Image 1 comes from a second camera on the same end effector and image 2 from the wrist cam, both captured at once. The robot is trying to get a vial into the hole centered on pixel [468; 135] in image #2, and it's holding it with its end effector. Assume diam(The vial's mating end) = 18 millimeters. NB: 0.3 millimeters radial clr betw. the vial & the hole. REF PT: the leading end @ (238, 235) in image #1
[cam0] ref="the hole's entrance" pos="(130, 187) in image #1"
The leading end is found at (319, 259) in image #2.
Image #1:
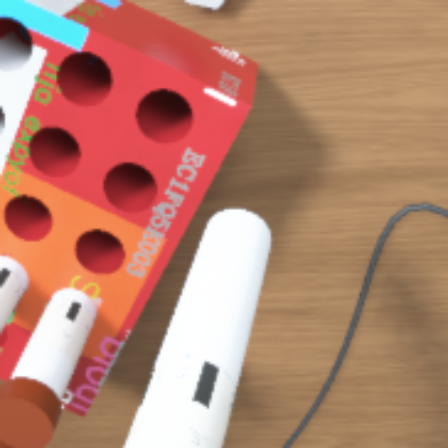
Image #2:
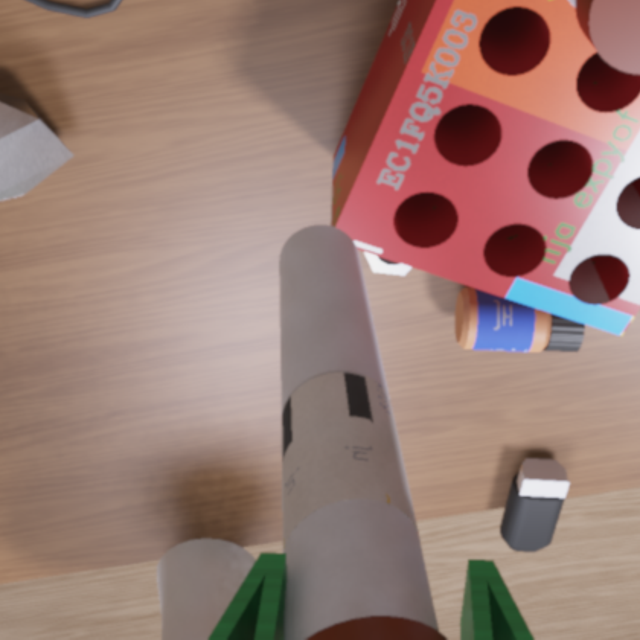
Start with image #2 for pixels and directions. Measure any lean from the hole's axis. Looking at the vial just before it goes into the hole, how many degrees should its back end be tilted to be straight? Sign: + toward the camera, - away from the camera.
-6°

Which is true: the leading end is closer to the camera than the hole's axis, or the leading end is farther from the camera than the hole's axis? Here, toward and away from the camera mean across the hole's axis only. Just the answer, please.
Farther

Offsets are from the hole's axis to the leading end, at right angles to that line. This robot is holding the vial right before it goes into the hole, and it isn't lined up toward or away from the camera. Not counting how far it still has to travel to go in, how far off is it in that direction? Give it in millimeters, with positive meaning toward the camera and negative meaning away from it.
-5.6 mm

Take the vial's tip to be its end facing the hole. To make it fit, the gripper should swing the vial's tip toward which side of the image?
Right

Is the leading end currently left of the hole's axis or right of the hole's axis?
Left

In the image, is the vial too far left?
Yes
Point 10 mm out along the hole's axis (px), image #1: (124, 200)
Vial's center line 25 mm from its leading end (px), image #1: (222, 292)
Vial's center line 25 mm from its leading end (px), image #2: (325, 315)
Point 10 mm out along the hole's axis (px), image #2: (472, 151)
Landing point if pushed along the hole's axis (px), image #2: (324, 169)
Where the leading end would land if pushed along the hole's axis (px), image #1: (248, 172)

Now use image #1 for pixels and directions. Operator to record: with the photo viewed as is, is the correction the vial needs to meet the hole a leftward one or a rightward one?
Leftward
